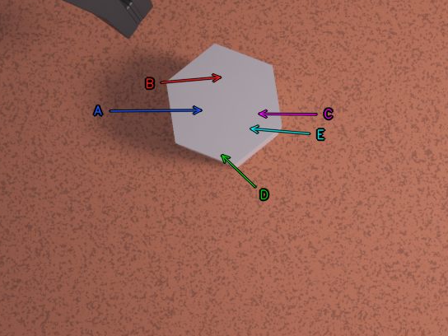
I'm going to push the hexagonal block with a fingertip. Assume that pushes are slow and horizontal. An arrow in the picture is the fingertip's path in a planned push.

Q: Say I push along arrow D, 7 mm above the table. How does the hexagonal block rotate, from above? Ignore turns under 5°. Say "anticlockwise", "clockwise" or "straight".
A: clockwise
